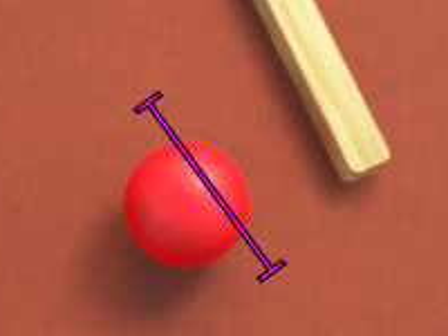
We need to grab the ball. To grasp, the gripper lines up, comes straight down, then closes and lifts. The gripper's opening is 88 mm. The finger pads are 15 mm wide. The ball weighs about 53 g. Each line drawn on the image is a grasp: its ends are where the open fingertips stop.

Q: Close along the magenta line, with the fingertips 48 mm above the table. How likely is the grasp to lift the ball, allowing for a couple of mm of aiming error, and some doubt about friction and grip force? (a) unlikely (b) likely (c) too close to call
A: a
